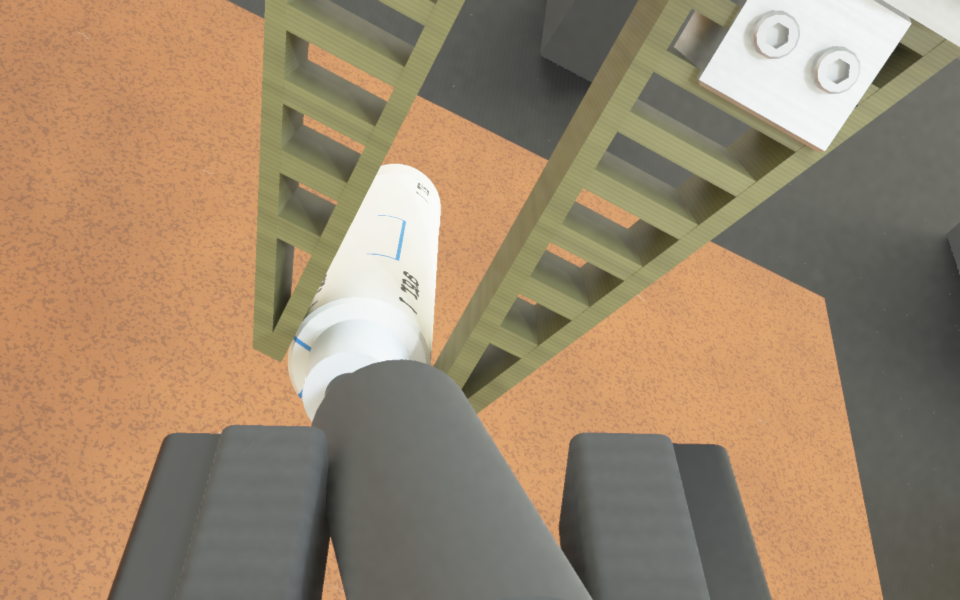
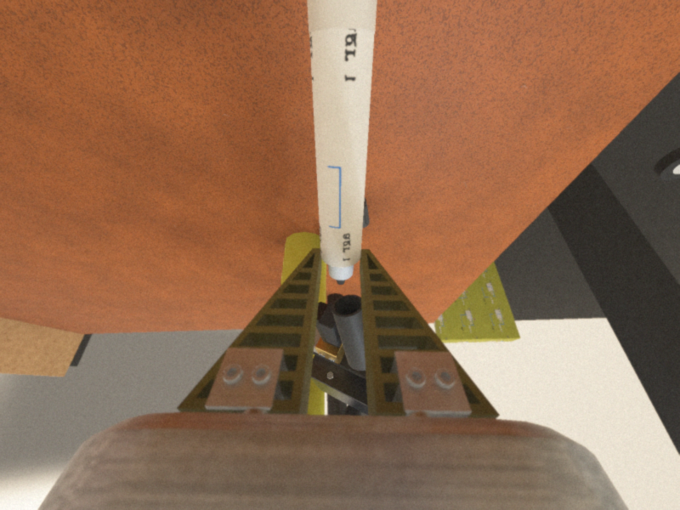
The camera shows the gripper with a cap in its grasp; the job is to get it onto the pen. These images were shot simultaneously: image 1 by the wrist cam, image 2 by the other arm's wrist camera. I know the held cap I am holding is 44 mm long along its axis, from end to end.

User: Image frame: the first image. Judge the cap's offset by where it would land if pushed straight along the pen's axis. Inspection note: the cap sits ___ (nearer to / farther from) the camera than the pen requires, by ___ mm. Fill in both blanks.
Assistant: Nearer to, 4.7 mm
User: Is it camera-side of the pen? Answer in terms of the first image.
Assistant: Yes.
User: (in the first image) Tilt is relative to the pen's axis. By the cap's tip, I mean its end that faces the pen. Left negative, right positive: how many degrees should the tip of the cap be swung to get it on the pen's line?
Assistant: 14°
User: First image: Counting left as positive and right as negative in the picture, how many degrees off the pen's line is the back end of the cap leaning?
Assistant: -14°
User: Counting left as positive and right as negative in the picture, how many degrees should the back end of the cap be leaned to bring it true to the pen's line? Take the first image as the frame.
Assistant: 14°
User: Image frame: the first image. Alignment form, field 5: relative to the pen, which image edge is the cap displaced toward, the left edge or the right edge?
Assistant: Right edge
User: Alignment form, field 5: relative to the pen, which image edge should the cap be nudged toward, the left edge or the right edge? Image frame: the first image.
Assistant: Left edge
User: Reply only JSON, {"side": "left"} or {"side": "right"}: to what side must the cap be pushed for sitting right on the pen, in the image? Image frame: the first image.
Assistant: {"side": "left"}
